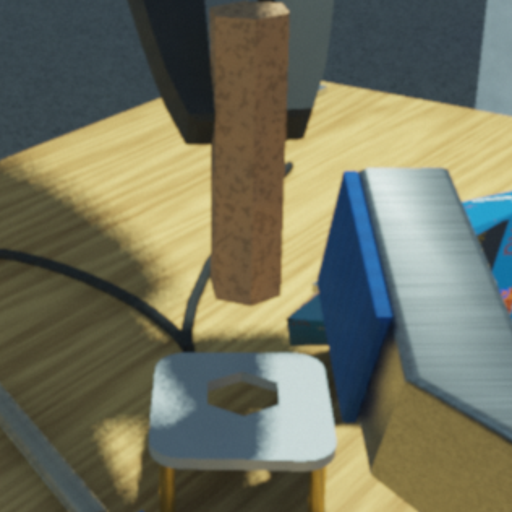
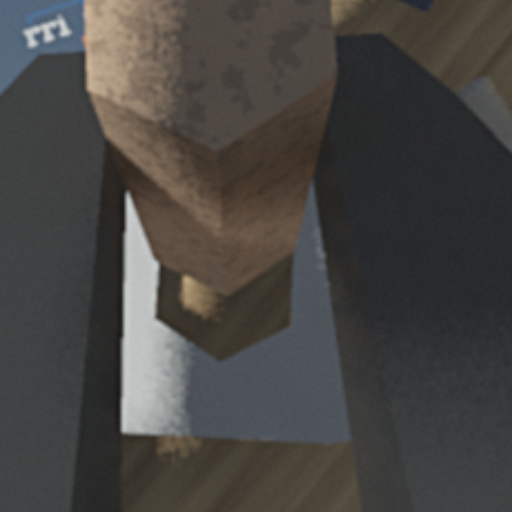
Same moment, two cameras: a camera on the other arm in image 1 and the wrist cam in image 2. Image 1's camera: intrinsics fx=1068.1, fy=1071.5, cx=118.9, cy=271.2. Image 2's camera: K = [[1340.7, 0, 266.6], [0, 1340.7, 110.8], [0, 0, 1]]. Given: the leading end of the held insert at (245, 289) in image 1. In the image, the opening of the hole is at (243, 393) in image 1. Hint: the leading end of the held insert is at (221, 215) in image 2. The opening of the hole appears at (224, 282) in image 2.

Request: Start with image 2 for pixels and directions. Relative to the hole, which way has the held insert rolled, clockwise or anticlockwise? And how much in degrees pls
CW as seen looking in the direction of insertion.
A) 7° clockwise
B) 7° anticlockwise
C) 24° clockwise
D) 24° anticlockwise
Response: B
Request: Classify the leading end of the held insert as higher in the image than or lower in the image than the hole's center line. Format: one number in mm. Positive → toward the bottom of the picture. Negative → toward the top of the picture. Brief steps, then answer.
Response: Leading end at (221, 215), hole at (224, 282)
Gap along the axis ≈ 39.4 mm
Pushed straight in, it lands at (224, 260)
Its miss has a component of 22.3 px toward the top of the picture
Scale that way ≈ 5.93 px/mm
Offset = 22.3 / 5.93 = 3.8 mm
Final answer: -3.8
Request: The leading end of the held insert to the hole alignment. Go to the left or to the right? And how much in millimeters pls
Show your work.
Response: Leading end at (221, 215), hole at (224, 282)
Gap along the axis ≈ 39.4 mm
Pushed straight in, it lands at (224, 260)
Its miss has a component of 0.4 px to the left
Scale that way ≈ 5.96 px/mm
Offset = 0.4 / 5.96 = 0.1 mm
Final answer: 0.1 mm right
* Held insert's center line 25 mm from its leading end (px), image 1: (246, 212)
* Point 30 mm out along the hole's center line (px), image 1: (244, 310)
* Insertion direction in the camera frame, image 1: [0.04, 0.90, 0.44]
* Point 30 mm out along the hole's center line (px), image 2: (222, 253)
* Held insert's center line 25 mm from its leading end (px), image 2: (219, 176)
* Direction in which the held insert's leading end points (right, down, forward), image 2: [-0.02, 0.27, 0.96]
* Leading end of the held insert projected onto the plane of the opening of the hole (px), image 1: (244, 399)
